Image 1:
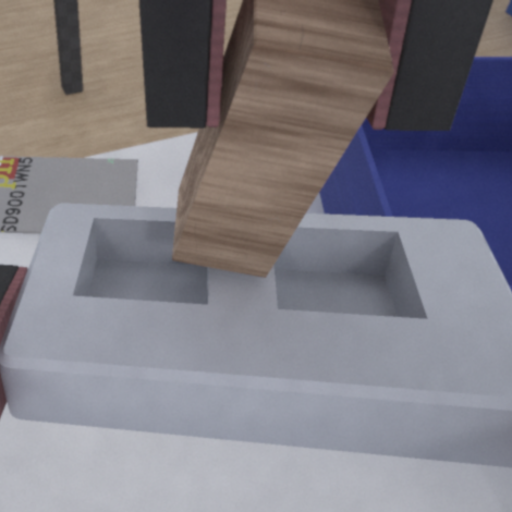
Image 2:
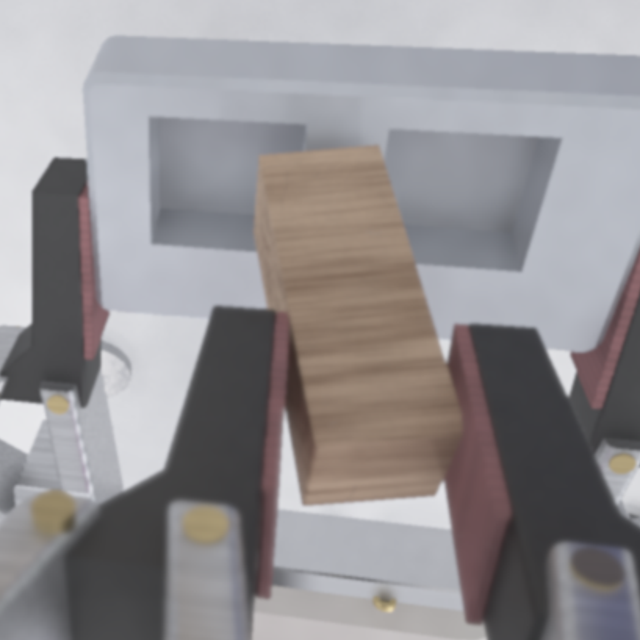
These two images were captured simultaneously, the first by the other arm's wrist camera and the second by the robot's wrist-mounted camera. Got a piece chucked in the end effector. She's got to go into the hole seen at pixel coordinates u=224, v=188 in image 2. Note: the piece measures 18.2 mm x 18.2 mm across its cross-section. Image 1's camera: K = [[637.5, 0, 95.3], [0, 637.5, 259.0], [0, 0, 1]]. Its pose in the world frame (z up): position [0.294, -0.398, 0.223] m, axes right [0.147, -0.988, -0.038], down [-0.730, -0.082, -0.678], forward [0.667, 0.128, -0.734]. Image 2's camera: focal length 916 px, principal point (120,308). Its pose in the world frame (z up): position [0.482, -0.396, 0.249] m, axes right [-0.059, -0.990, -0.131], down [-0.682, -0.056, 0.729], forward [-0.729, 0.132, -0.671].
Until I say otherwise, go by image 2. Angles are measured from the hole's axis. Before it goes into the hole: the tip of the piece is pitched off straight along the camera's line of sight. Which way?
Toward the lens
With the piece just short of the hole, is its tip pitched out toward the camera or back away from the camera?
Out toward the camera
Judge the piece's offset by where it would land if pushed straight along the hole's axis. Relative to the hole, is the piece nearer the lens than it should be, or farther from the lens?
Nearer
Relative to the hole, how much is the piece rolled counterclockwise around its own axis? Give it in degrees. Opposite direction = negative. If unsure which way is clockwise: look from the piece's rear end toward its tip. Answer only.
1
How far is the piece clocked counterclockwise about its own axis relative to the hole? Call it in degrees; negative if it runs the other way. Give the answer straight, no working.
1
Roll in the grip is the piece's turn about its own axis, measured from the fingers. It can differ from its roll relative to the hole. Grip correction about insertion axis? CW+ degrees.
-2°
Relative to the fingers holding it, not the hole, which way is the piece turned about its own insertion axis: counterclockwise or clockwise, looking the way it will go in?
Clockwise
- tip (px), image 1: (219,232)
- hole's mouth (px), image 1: (145,257)
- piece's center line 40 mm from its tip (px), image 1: (294,71)
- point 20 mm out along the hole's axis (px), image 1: (144,172)
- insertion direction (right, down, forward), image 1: [0.06, 0.77, 0.63]
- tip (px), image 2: (312,189)
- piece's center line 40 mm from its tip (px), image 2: (364,407)
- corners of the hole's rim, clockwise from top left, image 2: (148,116), (307,124), (294,255), (150,244)
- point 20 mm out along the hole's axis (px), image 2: (212,257)
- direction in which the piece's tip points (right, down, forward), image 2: [-0.05, -0.81, 0.59]
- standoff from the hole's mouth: 4.5 mm
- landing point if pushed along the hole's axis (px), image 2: (313,175)
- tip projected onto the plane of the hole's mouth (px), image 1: (218,250)
